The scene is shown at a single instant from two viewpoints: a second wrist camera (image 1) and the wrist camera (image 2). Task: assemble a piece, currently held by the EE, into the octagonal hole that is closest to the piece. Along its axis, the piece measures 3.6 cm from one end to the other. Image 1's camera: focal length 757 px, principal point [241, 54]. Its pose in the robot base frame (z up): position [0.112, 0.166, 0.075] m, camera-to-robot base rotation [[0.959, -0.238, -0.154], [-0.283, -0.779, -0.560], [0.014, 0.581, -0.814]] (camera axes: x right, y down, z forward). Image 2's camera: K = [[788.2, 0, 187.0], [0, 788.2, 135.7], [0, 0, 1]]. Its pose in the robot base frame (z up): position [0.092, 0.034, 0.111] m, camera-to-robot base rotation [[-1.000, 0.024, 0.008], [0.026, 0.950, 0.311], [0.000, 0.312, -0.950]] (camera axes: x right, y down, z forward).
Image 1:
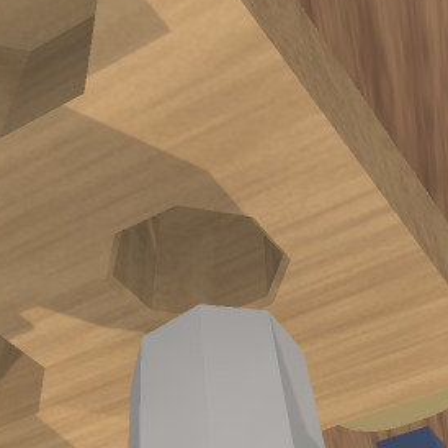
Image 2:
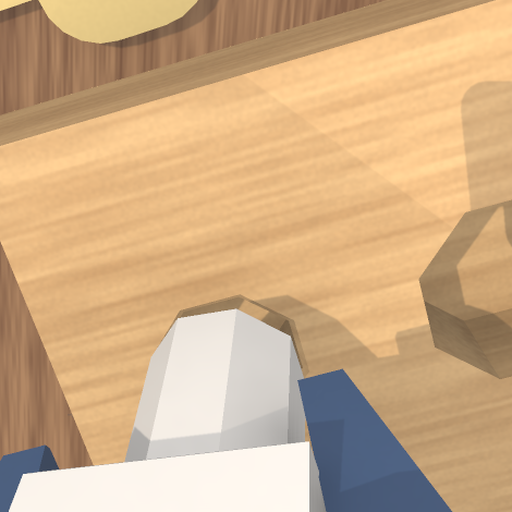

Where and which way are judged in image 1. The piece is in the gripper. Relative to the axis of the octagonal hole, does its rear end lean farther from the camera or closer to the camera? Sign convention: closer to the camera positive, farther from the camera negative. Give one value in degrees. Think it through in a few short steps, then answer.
If it were straight, the piece would be seen about 58° from end-on
It's seen about 48° from end-on
Its rear end leans 58 - 48 = 10° closer to the camera, so its tip points farther from the camera
So: 10
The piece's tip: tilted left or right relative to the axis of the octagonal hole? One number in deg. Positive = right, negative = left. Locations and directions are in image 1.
-5
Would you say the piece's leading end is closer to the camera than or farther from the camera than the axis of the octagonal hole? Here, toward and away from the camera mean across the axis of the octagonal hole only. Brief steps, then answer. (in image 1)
Image 1: tip at [216, 369], octagonal hole at [196, 270]
Image 2: tip at [227, 369], octagonal hole at [230, 364]
Let g be the gap along the axis, d the offset away from image 1's camera, and s the offset to the right in image 1
s ≈ 2.6 mm
In image 1 it looks 10.4 mm out along the axis: 0.78 g + 0.62 d - 0.01 s = 10.4
In image 2 it looks 0.6 mm out along the axis: 0.57 g - 0.76 d - 0.32 s = 0.6
Solving: g = 9.3 mm, d = 5.1 mm
So: Farther
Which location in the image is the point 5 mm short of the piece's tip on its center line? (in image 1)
[220, 408]
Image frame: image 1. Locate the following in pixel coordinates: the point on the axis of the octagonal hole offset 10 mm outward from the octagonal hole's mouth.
[193, 347]
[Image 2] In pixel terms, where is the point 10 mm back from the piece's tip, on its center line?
[219, 432]
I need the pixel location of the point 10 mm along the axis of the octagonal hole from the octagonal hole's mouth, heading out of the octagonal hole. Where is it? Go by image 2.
[234, 411]
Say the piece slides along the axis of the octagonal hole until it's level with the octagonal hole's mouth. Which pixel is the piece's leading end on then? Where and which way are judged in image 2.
[224, 329]
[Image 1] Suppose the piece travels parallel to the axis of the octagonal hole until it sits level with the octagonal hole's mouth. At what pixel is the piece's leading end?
[218, 298]
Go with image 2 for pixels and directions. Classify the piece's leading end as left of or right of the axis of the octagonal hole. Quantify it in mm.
0.4 mm left
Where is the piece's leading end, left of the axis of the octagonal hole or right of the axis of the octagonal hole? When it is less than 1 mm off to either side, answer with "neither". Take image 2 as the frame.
neither
